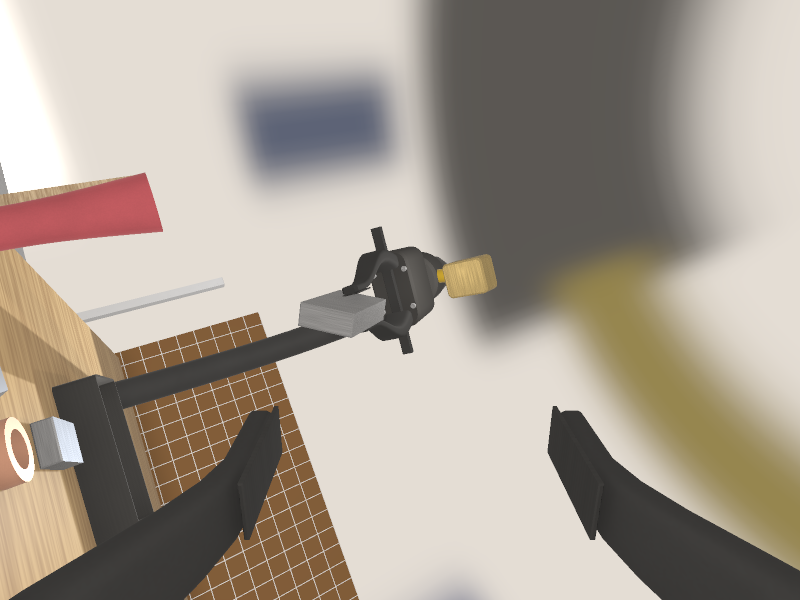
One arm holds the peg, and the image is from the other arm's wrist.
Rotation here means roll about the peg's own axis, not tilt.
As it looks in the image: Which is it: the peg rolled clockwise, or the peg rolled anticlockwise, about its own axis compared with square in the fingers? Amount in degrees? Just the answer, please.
23 degrees clockwise
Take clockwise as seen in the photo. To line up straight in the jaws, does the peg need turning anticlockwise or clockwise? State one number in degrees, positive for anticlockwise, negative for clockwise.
23
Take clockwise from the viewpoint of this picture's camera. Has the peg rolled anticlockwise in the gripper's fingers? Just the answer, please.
no
